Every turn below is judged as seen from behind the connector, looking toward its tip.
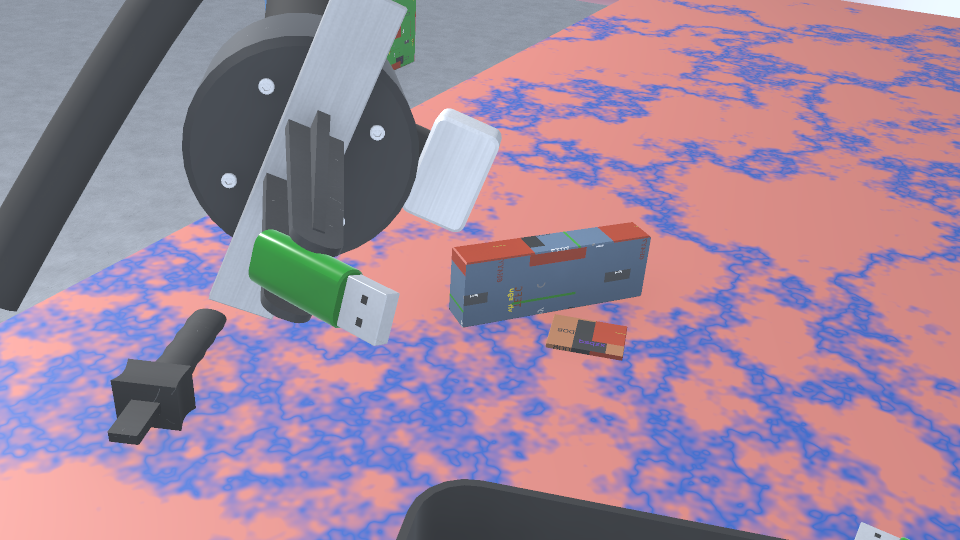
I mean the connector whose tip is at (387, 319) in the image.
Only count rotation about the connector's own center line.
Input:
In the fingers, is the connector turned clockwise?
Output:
Yes
